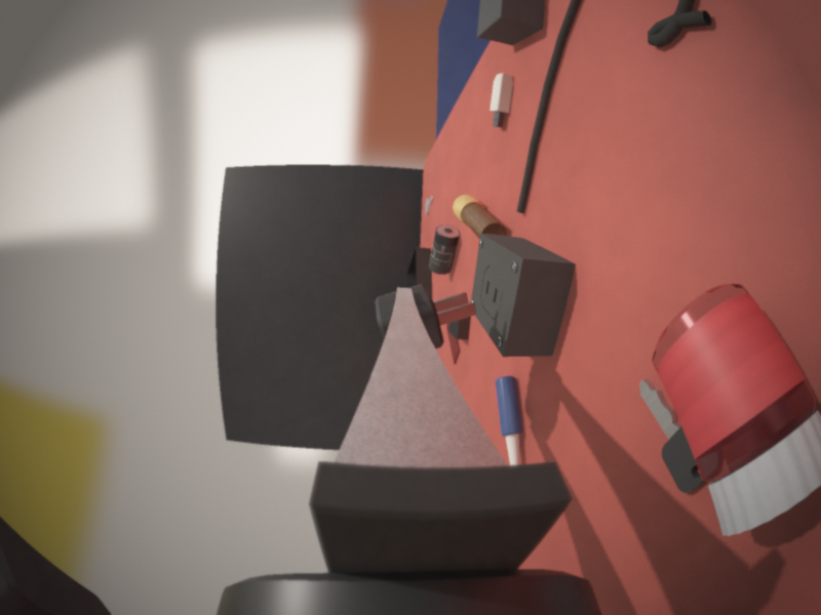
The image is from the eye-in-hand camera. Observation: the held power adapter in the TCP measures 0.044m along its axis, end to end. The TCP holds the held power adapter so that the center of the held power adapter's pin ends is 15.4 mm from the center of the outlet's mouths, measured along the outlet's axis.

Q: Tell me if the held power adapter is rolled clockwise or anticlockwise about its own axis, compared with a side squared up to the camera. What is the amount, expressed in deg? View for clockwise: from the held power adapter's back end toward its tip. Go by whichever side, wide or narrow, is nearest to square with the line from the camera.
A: Clockwise, 27 deg
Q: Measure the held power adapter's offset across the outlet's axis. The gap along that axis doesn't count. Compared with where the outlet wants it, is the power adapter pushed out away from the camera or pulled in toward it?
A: Pulled in
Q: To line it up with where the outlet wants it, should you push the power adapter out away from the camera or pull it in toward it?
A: Push out
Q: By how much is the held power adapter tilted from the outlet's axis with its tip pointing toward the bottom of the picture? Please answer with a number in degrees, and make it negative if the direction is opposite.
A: -18
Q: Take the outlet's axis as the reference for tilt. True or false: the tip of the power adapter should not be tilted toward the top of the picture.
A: True
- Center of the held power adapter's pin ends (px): (471, 302)
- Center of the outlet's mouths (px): (491, 292)
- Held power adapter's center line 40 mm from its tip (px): (391, 326)
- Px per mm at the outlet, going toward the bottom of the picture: 1.9
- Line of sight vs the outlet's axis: 69 deg
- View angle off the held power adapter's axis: 78 deg
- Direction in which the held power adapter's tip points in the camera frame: [0.96, -0.28, 0.02]
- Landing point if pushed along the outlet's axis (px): (500, 303)
